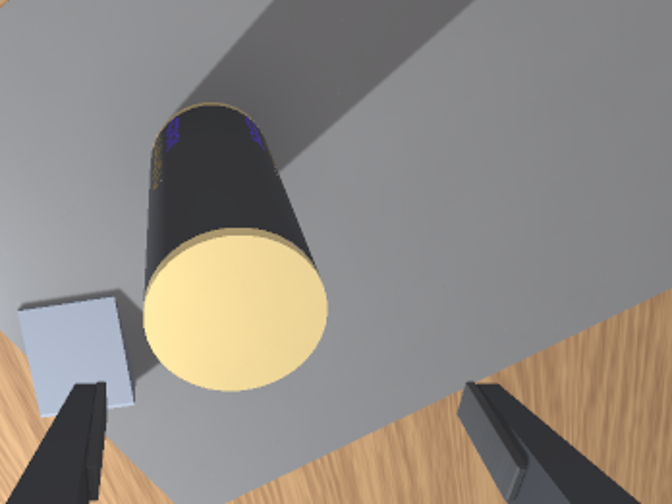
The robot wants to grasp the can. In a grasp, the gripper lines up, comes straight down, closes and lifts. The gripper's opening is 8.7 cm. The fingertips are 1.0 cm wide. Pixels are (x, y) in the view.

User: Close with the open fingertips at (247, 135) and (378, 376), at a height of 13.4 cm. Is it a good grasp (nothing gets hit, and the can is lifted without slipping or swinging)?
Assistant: No
